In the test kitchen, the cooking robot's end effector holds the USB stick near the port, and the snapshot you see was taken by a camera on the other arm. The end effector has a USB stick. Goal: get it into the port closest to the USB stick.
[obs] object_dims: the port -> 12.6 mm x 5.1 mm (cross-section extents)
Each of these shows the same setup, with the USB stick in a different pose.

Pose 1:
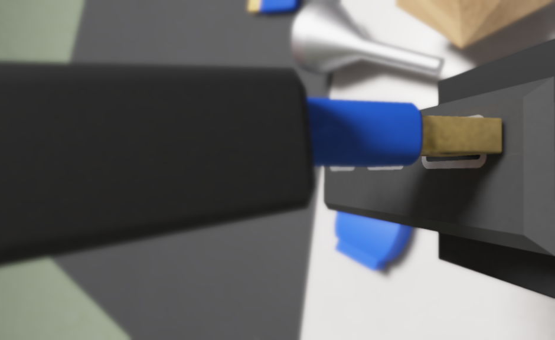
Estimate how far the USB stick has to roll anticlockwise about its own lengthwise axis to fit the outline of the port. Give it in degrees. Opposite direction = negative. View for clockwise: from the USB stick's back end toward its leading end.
0
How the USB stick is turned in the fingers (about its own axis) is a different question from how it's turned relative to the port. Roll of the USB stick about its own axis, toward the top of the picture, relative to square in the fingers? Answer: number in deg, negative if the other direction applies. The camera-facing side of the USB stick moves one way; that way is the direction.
0
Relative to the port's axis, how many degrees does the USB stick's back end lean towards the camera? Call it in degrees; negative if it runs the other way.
-2

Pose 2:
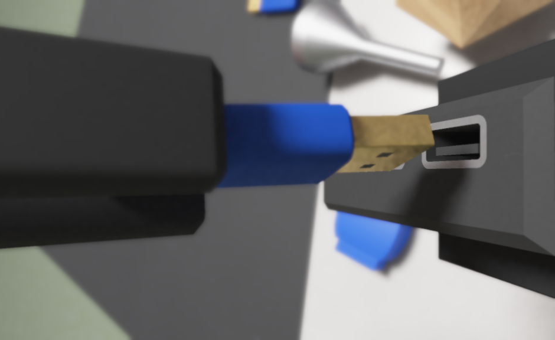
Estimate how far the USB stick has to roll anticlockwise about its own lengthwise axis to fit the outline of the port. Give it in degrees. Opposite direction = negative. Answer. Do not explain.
-16
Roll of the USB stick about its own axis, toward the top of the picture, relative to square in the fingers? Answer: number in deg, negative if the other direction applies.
-4
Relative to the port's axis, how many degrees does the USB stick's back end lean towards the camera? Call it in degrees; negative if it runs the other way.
0

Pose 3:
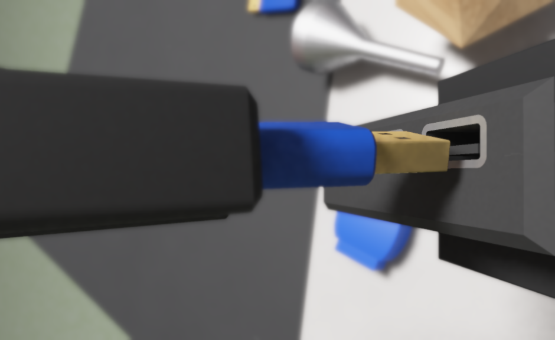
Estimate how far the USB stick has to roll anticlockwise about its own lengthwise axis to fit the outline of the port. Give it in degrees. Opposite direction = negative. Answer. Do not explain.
12
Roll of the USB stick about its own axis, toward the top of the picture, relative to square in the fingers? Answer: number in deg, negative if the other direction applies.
-20
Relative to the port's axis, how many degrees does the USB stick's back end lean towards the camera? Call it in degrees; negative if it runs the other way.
-1

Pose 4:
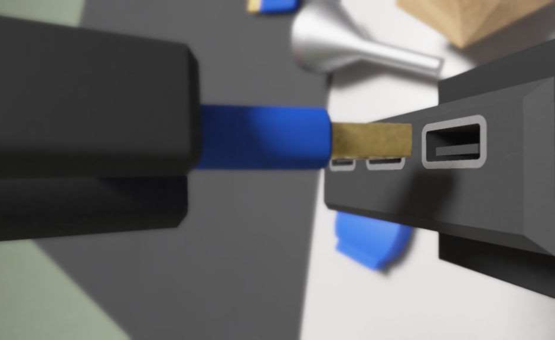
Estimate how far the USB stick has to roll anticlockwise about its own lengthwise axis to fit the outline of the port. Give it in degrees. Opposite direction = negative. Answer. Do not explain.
0
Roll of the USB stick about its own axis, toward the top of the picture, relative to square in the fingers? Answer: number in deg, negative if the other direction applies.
-22
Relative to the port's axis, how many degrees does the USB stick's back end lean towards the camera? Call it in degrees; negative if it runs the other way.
0

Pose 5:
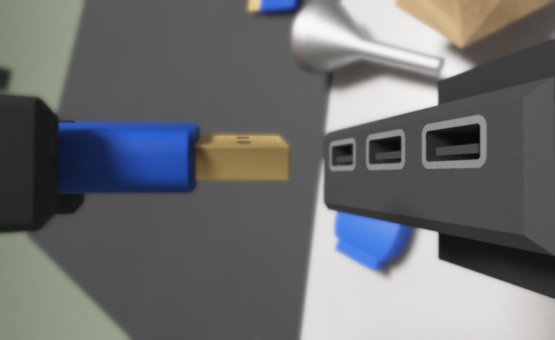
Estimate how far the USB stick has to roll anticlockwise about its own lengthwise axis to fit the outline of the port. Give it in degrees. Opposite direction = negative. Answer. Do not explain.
11
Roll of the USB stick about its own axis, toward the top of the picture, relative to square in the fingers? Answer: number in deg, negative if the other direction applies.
-11
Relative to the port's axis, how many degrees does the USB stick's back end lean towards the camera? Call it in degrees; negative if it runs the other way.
-10

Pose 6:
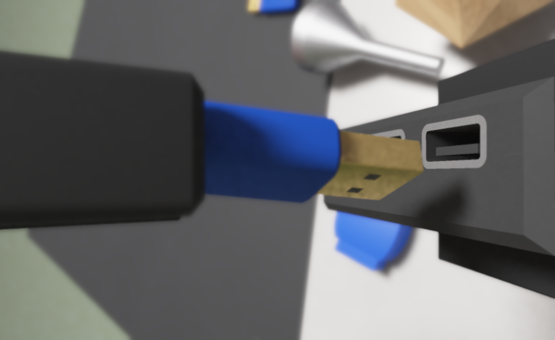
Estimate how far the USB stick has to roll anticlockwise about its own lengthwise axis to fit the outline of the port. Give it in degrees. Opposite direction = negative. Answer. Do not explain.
-21
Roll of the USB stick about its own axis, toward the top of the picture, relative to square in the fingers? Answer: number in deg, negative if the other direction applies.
14
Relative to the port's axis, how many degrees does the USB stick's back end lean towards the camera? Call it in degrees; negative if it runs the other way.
-1

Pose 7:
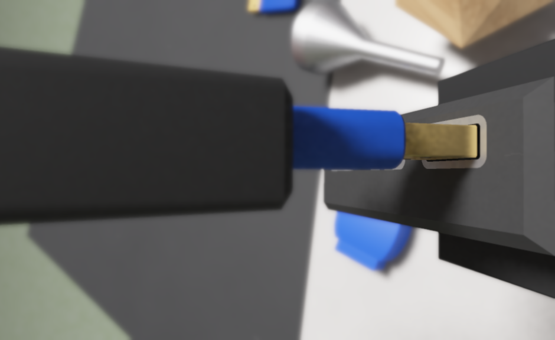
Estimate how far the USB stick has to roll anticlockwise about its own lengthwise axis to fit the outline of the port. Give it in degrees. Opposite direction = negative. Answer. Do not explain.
0
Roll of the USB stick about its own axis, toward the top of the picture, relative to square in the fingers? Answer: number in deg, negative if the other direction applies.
0
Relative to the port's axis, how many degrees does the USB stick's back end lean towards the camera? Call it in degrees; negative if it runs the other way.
0
